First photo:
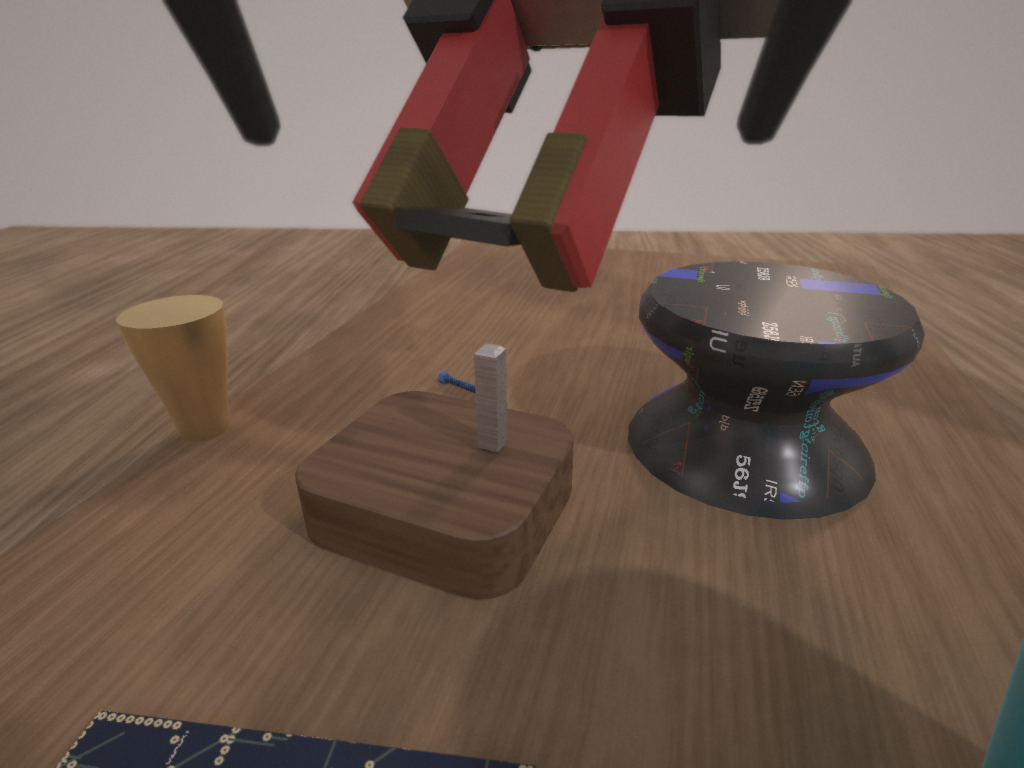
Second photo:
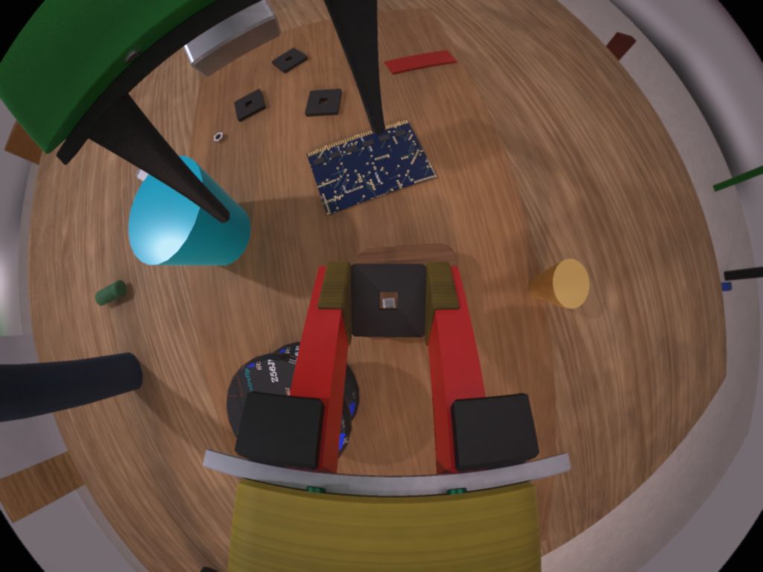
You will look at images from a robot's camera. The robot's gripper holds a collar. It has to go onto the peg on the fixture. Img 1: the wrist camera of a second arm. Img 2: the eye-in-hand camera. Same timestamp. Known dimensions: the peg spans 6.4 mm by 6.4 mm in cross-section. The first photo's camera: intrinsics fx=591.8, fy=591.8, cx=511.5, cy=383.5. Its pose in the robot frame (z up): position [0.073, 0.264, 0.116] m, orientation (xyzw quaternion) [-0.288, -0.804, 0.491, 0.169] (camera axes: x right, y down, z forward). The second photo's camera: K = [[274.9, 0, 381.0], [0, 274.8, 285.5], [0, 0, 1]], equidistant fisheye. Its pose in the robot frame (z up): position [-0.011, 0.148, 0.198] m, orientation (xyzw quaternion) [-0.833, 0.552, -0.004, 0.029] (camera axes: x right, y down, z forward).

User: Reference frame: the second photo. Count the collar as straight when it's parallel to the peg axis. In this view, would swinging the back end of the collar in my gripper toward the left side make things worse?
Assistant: Yes
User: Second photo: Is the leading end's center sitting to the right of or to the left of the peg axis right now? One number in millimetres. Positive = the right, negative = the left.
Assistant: 0
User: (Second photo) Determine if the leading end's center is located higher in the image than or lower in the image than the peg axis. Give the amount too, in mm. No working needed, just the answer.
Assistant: 3 mm higher
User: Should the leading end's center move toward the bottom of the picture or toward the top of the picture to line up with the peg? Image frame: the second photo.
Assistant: down
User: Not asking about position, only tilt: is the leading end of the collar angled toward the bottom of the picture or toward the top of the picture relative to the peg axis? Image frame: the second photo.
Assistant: up
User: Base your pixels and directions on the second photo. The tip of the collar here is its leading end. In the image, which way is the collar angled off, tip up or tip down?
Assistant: Tip up
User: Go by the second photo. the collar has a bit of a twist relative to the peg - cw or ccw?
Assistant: cw
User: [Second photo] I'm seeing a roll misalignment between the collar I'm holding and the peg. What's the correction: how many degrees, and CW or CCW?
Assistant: 5° CCW
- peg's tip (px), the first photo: [489, 347]
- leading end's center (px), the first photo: [482, 234]
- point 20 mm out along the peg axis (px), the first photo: [487, 274]
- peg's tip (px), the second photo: [389, 304]
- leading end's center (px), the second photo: [388, 299]
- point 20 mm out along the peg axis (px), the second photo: [389, 305]
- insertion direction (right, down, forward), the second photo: [0.03, 0.05, 1.00]
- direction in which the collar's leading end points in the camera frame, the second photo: [0.05, -0.12, 0.99]
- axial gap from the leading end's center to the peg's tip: 31 mm
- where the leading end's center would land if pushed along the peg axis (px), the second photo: [388, 299]
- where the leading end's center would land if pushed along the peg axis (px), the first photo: [486, 351]
